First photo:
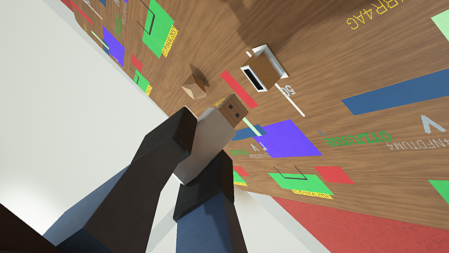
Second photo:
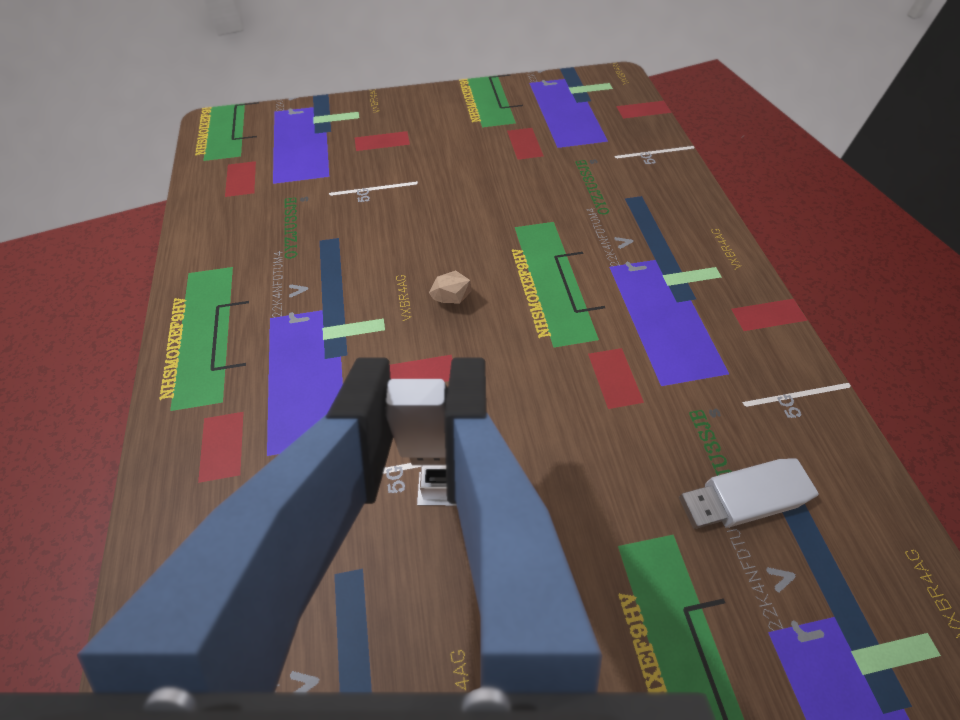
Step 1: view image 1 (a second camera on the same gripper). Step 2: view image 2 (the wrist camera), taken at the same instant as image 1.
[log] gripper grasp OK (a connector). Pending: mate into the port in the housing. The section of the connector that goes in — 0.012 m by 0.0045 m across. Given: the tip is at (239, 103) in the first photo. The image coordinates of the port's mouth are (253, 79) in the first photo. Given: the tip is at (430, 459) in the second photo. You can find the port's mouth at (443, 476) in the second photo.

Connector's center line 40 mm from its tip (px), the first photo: (181, 163)
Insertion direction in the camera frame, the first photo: [0.66, -0.69, 0.31]
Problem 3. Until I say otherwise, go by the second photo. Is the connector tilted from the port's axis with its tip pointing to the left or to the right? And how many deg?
0 deg
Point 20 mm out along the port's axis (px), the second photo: (439, 454)
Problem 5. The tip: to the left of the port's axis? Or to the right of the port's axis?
Left
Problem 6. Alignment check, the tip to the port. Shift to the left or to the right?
Right
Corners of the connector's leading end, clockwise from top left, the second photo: (412, 452), (448, 452), (448, 465), (411, 465)
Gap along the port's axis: 13.1 mm
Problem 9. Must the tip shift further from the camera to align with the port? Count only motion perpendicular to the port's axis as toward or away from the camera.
No
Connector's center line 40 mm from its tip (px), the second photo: (418, 402)
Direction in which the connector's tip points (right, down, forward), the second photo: [0.00, 0.53, 0.85]
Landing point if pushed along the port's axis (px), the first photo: (256, 85)
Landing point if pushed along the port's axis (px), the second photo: (433, 473)
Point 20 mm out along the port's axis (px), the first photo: (226, 107)
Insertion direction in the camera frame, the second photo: [0.00, 0.53, 0.85]
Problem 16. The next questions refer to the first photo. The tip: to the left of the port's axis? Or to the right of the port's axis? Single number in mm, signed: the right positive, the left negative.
3.1
